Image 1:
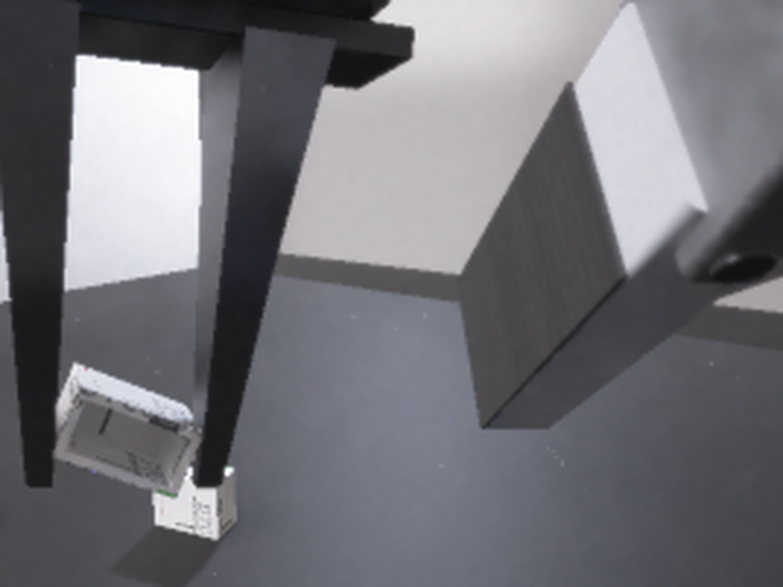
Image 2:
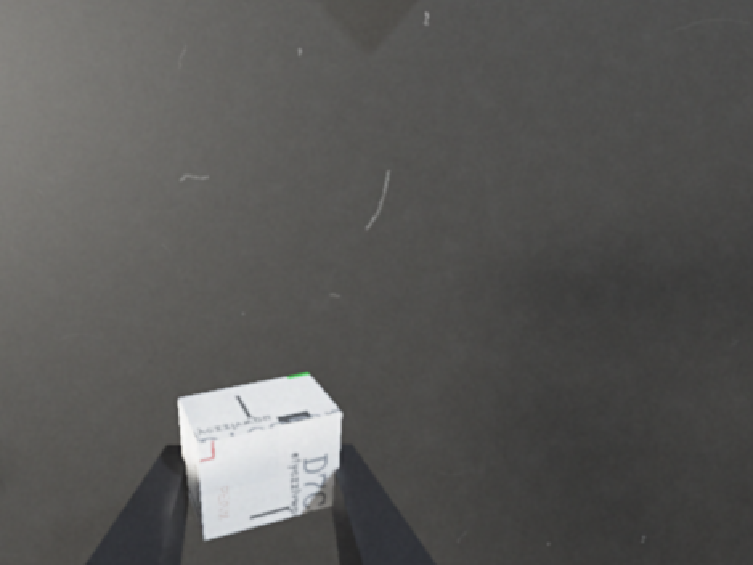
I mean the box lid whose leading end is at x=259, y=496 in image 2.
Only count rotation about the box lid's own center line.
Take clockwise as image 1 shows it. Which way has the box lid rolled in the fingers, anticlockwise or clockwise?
clockwise
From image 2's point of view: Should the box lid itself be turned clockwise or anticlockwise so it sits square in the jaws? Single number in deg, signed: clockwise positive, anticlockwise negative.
+19
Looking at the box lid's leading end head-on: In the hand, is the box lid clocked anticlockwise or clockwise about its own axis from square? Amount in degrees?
clockwise, 19°
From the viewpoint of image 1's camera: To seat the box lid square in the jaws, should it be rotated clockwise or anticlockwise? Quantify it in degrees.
anticlockwise, 19°
